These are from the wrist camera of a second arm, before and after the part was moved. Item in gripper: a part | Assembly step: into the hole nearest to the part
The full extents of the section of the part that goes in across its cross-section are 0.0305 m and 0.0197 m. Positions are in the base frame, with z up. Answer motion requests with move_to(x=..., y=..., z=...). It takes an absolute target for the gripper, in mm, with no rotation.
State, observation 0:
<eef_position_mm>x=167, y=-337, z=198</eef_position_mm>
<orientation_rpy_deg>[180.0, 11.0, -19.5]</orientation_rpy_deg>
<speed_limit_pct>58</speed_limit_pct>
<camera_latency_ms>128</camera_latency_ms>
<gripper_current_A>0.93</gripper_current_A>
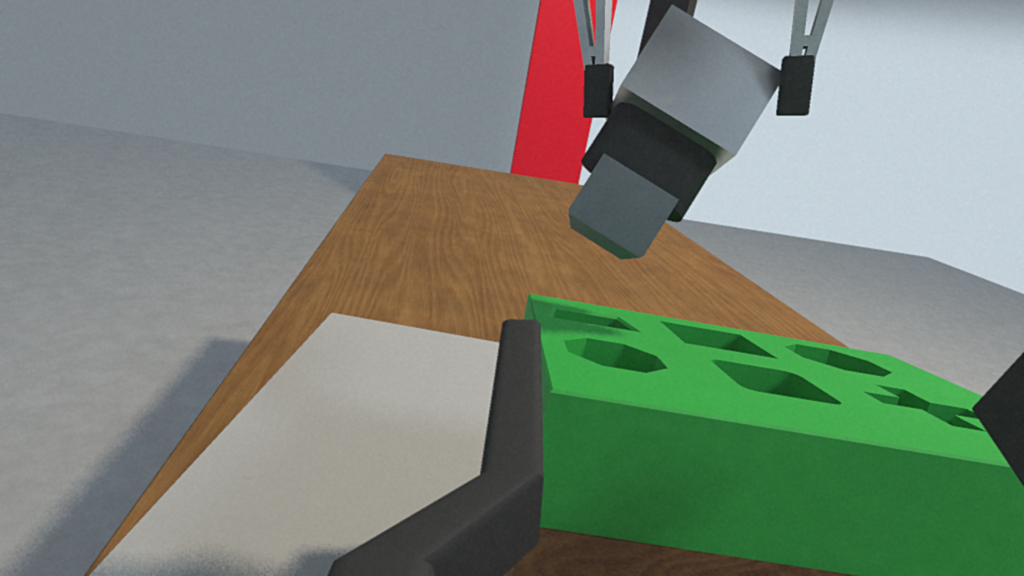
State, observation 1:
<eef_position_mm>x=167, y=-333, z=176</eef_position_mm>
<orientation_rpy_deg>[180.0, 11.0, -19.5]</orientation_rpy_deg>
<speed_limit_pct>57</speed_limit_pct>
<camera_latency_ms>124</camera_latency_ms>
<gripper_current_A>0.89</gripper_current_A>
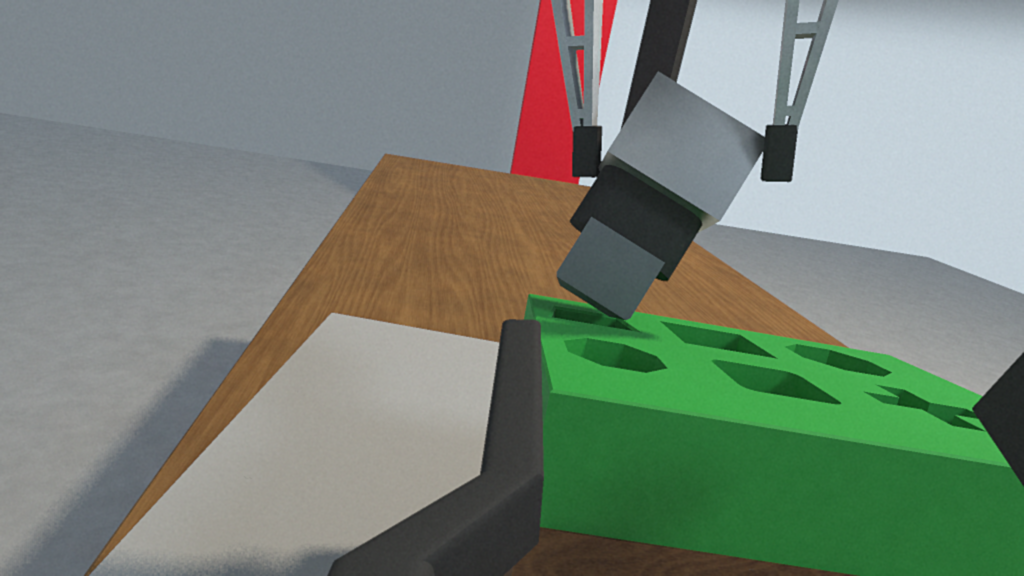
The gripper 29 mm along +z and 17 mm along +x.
move_to(x=184, y=-333, z=205)
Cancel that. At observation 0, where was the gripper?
x=167, y=-337, z=198
